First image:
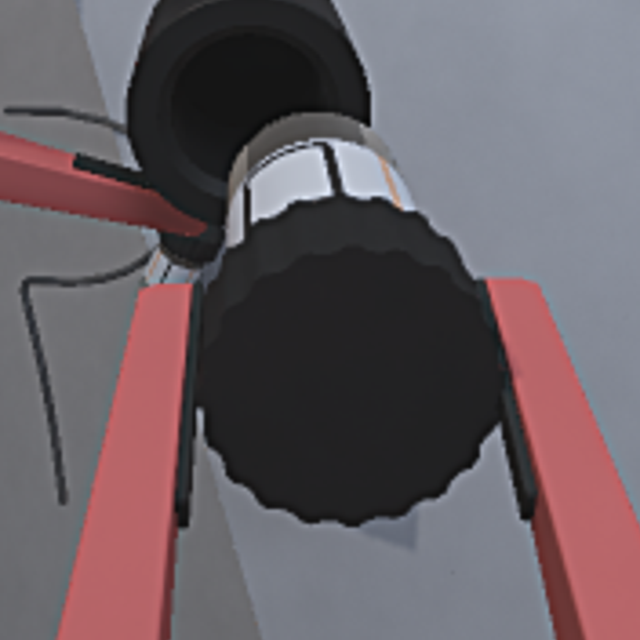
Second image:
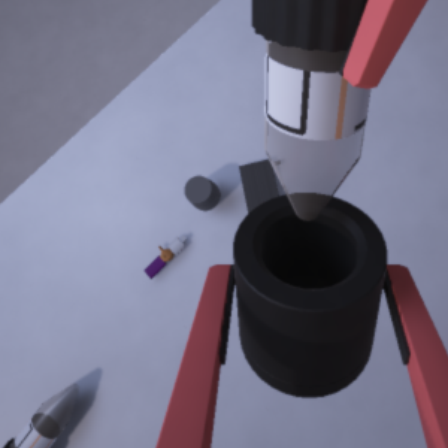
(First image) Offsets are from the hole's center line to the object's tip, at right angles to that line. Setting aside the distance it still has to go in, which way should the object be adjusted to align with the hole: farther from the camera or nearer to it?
Nearer
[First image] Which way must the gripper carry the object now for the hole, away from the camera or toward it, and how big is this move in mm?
Toward the camera, 4.2 mm.
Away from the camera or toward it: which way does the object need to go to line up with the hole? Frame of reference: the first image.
toward
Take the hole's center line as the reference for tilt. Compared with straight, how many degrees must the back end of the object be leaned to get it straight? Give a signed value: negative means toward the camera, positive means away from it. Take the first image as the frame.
-2°
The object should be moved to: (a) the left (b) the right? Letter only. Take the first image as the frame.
a
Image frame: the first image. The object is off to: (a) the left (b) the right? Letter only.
b
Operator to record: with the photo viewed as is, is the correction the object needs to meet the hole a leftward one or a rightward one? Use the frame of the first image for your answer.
Leftward
